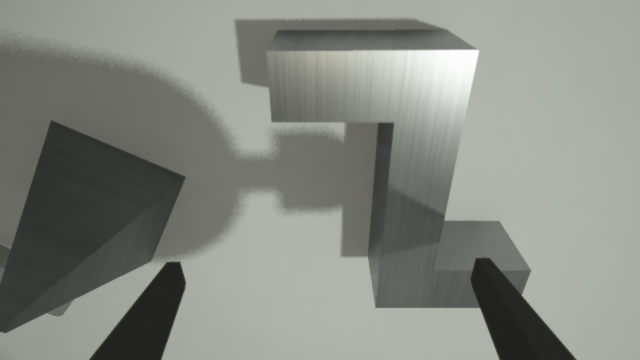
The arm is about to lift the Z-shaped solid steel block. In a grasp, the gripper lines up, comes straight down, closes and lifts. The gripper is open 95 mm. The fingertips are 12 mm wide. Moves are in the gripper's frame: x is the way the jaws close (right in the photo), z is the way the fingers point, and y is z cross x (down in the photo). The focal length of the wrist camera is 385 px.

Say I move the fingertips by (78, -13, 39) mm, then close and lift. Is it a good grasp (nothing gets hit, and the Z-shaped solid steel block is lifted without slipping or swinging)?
No

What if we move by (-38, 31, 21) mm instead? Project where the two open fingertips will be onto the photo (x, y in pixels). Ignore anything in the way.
(124, 290) and (351, 288)
